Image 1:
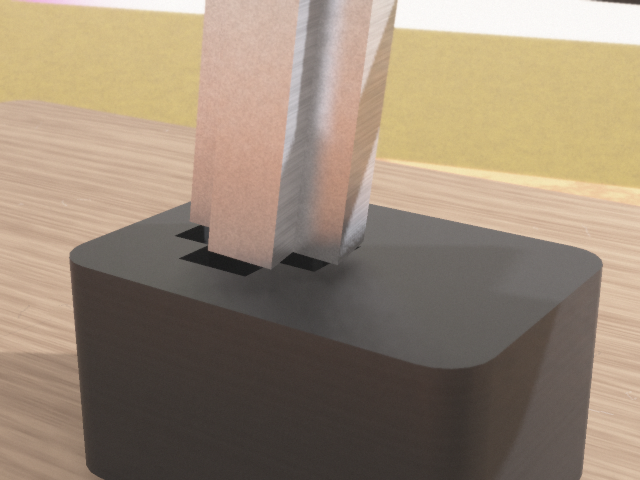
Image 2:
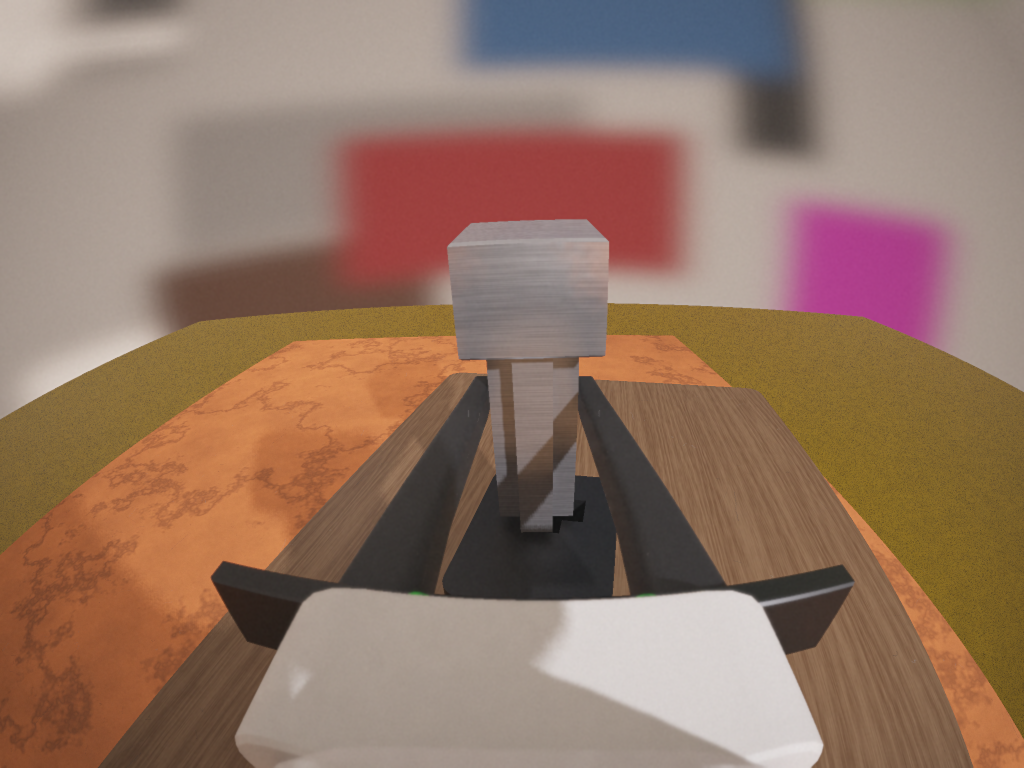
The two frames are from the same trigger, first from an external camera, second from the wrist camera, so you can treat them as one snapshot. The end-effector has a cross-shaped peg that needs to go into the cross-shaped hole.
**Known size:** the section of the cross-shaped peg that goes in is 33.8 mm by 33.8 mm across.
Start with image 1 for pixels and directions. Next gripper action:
Tilt the cross-shaped peg's upper end 6° to the left and 5° further from the camera, pivoting on its tip. Twist it 11° clockwise, as seen from its upper end. Shift the cross-shaped peg 2.3 mm to the left and 6.7 mm further from the camera. Then slide it straight in.
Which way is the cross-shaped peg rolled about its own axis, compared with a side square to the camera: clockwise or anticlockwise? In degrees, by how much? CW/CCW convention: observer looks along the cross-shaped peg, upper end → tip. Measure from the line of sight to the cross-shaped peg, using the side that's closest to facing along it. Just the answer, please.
24° clockwise
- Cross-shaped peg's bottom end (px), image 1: (276, 231)
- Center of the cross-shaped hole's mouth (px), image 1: (266, 241)
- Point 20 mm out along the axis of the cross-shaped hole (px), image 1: (264, 151)
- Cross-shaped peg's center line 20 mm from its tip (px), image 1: (286, 141)
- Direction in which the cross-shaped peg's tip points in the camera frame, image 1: [-0.11, 0.90, 0.41]
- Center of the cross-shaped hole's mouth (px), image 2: (546, 507)
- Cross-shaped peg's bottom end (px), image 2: (536, 506)
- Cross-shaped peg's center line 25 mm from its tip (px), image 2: (535, 465)
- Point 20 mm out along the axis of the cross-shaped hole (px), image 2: (547, 473)
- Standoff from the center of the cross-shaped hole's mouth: 4.6 mm
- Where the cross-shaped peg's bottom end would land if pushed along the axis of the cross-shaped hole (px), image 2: (536, 513)
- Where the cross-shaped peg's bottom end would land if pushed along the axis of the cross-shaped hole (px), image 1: (277, 252)
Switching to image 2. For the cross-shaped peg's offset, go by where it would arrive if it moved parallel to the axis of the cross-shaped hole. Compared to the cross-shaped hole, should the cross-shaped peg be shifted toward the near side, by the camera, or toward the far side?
Toward the far side, 5.1 mm.
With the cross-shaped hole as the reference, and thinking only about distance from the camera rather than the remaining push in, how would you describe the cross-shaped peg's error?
Closer to the camera than the target
